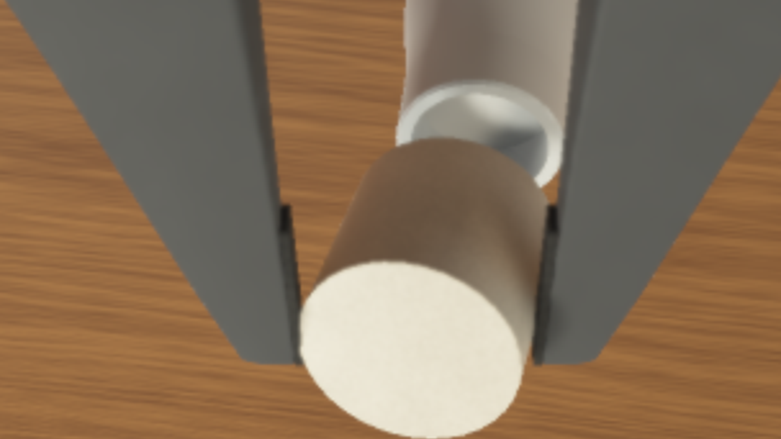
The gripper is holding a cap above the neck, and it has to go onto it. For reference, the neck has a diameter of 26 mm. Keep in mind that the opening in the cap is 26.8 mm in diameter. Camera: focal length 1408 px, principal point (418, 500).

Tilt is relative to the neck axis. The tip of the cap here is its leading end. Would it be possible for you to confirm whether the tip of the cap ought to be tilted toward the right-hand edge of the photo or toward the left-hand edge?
It ought to be tilted toward the left-hand edge.
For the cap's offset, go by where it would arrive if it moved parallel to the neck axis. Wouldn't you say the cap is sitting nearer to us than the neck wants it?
Yes
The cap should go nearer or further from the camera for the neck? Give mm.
Further, 3.2 mm.
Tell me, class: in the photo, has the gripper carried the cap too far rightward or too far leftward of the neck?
It has carried it too far leftward.
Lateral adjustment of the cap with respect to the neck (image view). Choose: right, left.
Right
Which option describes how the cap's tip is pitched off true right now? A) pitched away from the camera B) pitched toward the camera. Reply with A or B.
A
